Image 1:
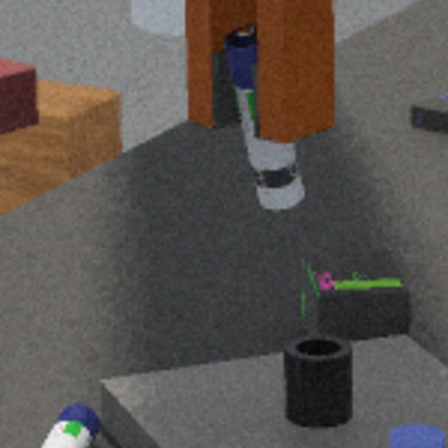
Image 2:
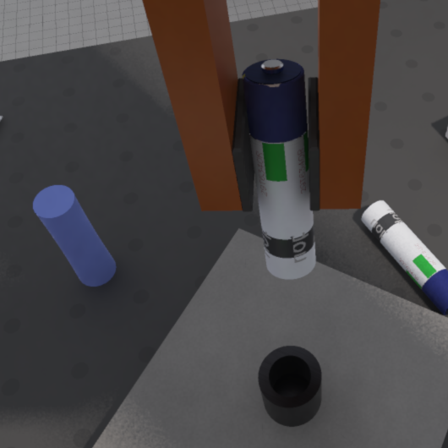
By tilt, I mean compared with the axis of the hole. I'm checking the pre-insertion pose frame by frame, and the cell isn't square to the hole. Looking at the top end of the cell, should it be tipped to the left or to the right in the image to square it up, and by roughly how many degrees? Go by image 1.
To the right, about 10°

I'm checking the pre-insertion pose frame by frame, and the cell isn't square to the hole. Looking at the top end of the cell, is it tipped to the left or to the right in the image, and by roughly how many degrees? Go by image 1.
To the left, about 10°

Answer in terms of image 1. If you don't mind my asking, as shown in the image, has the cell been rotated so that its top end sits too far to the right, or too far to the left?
Its top end sits 10° too far to the left.

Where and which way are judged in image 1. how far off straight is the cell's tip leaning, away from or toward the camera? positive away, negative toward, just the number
+15°

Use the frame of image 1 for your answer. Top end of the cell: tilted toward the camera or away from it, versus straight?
Toward

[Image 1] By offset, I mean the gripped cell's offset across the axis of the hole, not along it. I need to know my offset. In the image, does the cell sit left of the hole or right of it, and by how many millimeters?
Left of it, 8 mm

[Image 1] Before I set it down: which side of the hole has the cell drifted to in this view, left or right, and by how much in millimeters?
Left, 8 millimeters

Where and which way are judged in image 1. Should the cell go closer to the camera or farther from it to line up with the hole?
Farther

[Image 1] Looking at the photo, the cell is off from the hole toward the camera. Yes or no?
Yes

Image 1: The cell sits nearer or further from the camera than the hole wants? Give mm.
Nearer, 7 mm.
